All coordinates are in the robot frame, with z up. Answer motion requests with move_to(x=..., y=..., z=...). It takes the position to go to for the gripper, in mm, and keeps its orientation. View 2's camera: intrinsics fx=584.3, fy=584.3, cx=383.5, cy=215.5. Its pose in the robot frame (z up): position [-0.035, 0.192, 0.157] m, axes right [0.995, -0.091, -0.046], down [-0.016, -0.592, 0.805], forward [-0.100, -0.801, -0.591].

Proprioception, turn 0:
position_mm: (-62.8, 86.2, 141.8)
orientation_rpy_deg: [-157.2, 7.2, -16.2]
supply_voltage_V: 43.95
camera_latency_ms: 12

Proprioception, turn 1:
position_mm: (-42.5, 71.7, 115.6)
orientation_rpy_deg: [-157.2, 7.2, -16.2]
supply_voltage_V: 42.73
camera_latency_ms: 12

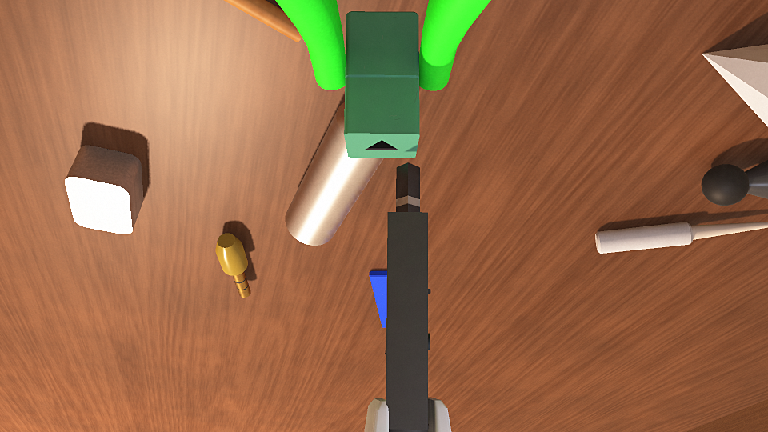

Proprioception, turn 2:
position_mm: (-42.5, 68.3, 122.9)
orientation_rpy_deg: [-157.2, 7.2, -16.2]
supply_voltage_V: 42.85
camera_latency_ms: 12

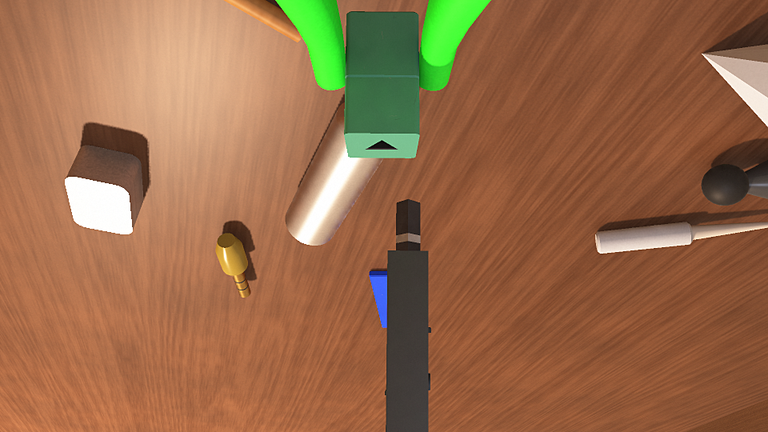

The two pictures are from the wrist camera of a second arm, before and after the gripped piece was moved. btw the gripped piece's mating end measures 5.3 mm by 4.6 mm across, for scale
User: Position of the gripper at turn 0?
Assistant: (-62.8, 86.2, 141.8)
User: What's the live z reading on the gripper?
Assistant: 122.9
